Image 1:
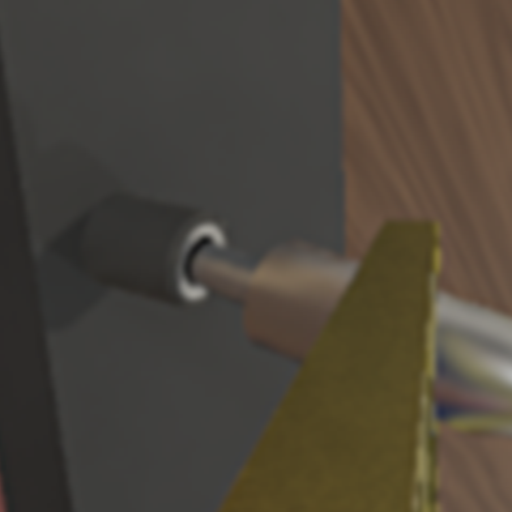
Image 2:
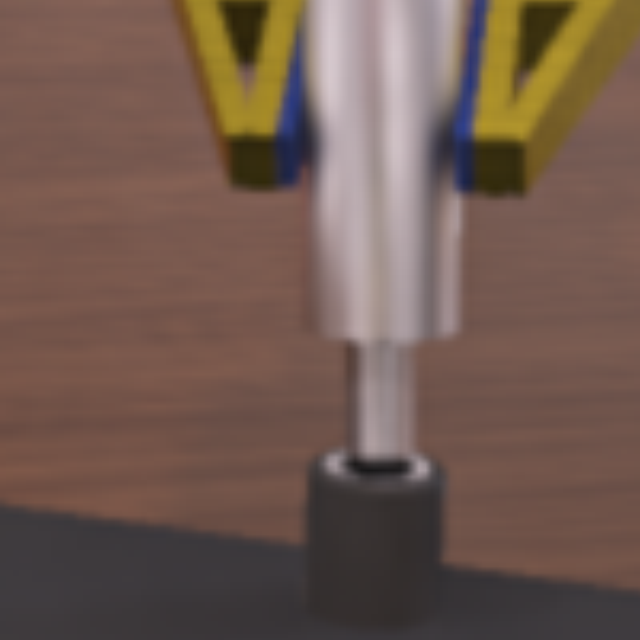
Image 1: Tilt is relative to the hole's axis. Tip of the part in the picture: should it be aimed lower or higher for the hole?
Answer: lower
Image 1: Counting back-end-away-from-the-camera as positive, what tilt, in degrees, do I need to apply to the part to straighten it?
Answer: 2.0 degrees
